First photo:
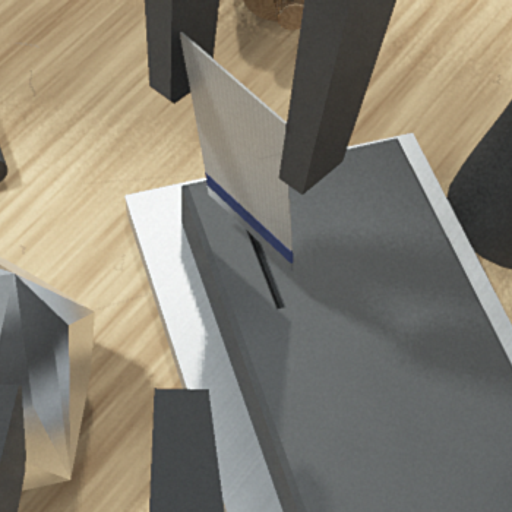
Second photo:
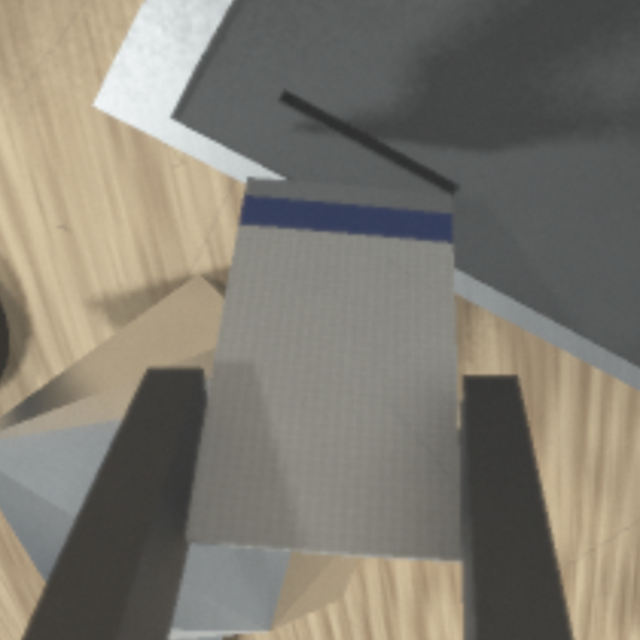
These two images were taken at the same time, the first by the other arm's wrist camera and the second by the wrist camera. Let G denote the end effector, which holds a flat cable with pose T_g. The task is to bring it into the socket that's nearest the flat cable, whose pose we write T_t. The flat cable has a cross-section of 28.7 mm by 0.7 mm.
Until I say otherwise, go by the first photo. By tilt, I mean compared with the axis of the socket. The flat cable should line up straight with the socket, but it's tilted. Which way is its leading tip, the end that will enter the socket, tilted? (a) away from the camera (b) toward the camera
a
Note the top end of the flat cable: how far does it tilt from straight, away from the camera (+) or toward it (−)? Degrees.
-9°
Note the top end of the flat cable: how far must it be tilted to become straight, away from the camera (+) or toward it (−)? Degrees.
9°
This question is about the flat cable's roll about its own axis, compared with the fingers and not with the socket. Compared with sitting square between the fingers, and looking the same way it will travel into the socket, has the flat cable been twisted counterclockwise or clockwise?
clockwise
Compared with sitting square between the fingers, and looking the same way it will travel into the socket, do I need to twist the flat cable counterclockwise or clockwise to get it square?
counterclockwise
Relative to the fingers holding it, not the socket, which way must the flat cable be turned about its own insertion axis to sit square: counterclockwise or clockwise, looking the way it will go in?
Counterclockwise
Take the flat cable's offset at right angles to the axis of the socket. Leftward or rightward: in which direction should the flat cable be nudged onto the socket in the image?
Rightward
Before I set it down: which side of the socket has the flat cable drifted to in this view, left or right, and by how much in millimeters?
Left, 3.3 millimeters
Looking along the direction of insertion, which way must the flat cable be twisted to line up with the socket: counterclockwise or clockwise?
clockwise
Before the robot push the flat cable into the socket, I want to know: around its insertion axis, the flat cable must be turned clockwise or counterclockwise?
Clockwise
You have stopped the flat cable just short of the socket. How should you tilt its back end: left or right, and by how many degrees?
Right, 6°
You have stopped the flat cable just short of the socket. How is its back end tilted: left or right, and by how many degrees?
Left, 6°
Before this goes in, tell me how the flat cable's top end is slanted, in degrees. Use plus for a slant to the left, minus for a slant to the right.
+6°
